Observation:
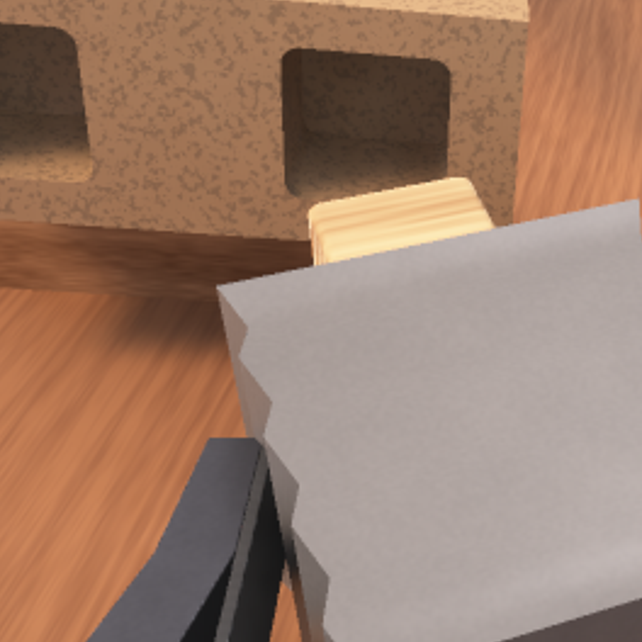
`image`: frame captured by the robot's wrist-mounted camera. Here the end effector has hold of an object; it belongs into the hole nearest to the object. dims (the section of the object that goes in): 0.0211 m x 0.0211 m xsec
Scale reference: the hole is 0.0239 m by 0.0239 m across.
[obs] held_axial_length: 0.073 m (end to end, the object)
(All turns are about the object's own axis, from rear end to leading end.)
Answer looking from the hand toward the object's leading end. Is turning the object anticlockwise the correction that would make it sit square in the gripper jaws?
Yes
